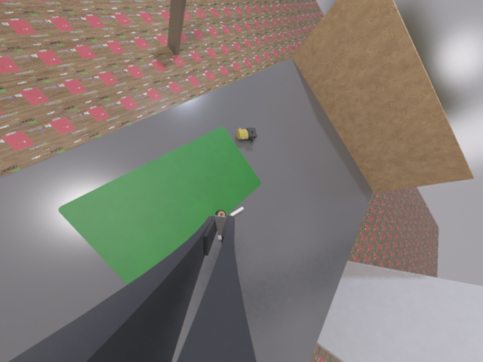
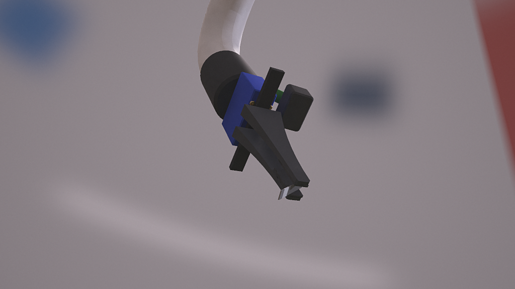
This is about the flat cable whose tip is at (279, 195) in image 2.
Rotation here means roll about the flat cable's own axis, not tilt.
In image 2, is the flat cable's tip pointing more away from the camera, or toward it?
toward
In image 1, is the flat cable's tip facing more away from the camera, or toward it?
away
